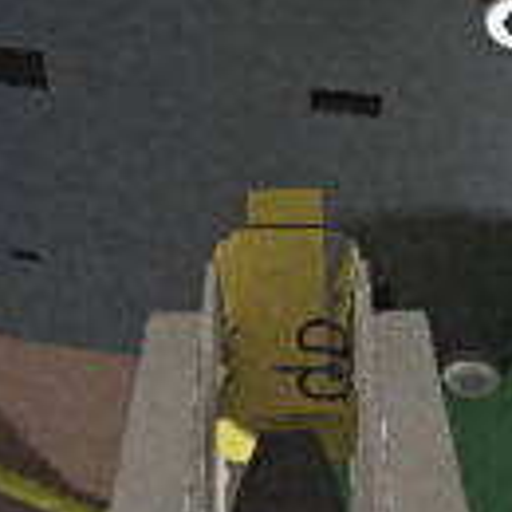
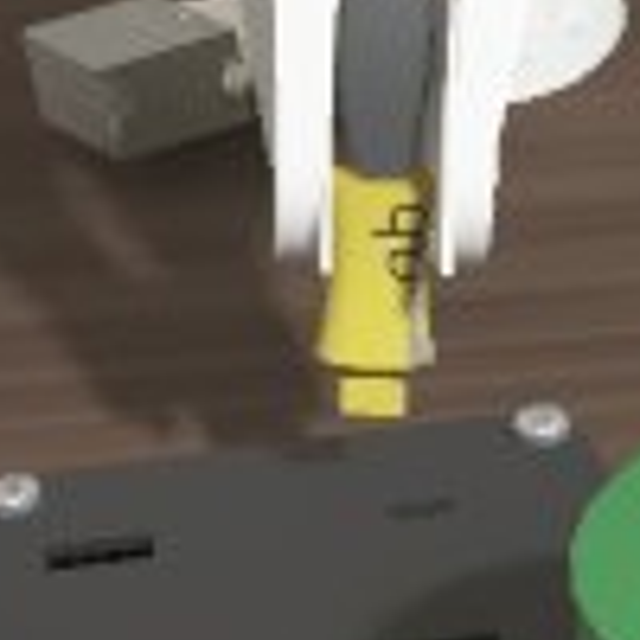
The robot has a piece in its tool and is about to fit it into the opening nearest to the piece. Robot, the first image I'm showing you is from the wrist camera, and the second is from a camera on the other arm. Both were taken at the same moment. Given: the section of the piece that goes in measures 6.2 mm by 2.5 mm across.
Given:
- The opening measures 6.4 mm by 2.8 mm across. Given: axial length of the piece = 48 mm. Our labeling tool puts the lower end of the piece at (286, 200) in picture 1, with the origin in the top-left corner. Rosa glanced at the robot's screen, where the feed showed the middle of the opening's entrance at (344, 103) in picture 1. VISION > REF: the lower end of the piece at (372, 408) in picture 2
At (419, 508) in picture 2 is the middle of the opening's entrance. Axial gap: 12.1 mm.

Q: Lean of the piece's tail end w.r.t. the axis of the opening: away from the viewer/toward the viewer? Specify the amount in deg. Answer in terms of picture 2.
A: 1° away
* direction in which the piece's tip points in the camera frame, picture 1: [0.00, -0.66, 0.75]
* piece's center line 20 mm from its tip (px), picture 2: (378, 215)
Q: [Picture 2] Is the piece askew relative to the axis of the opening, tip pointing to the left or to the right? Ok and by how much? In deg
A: 10° left
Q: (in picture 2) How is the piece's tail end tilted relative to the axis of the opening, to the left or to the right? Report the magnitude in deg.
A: 10° right
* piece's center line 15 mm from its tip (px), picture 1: (287, 344)
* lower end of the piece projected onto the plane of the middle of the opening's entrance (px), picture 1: (308, 99)
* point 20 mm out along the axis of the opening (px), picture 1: (310, 277)
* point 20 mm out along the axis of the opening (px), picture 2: (393, 332)
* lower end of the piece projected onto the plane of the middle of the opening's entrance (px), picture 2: (389, 513)
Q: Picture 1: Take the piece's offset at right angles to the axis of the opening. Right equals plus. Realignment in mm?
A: 3.1 mm
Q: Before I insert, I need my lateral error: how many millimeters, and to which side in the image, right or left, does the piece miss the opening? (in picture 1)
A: 3.1 mm, left
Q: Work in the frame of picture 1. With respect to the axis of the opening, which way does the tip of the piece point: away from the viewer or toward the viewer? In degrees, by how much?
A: 2° away
